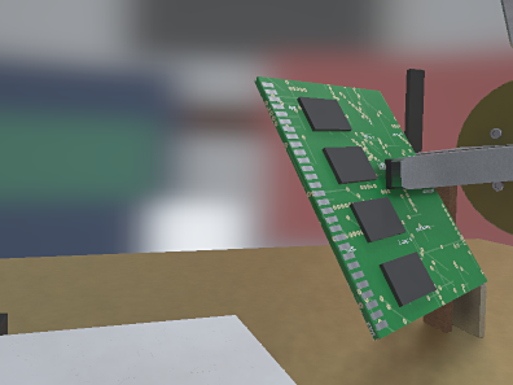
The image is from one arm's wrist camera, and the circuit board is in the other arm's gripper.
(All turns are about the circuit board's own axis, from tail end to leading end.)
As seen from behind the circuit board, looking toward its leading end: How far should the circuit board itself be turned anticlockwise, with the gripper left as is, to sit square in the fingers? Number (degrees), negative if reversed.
29
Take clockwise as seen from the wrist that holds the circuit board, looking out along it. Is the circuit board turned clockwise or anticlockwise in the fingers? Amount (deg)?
clockwise, 29°
